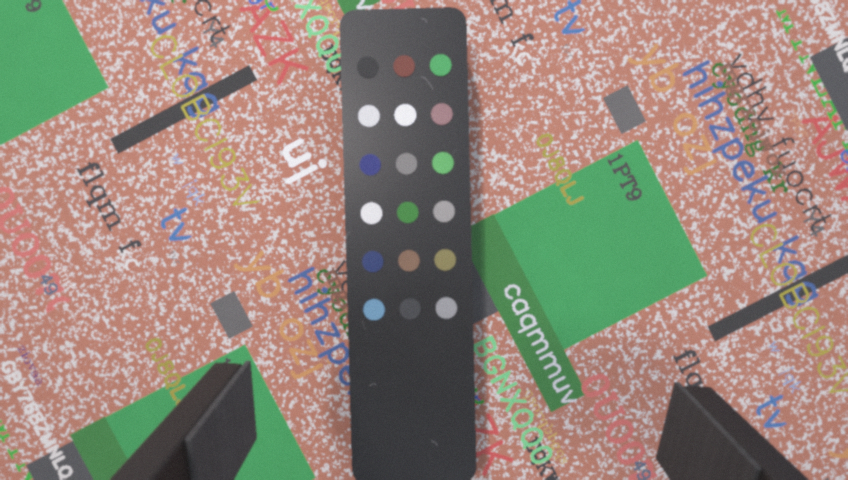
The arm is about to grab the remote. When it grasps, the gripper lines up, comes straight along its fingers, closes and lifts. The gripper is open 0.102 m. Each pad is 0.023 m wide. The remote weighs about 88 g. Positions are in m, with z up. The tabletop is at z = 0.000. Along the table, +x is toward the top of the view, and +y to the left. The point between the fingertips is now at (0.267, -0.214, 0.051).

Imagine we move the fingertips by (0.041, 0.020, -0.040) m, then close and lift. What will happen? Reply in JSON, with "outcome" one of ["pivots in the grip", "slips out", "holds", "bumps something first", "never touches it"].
{"outcome": "holds"}

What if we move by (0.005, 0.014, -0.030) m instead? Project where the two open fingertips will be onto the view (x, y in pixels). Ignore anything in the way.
(248, 347) and (565, 363)

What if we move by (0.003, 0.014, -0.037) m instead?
(259, 346) and (558, 361)

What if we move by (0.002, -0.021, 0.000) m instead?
(338, 391) and (748, 412)

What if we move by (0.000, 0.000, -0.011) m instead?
(271, 384) and (641, 402)

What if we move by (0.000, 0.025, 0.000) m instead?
(155, 400) and (563, 420)

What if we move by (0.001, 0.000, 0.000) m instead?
(254, 395) and (664, 416)
